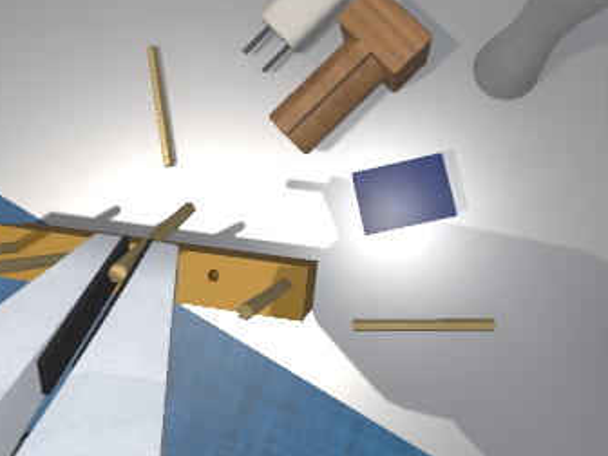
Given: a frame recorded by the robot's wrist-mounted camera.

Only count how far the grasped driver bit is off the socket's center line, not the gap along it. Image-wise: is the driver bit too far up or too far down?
Too far up
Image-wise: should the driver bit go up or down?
Down
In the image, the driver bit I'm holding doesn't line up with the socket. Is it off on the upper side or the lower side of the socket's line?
upper
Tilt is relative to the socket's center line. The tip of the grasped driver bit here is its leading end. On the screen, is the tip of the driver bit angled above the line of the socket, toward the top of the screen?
Yes
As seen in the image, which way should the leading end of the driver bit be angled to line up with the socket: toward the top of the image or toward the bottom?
bottom
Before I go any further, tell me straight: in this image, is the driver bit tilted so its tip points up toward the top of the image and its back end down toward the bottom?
Yes
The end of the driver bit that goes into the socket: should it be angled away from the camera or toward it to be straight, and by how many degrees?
Toward the camera, 5°
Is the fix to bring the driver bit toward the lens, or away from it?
Away from the lens, 6 mm.
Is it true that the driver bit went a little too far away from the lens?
No
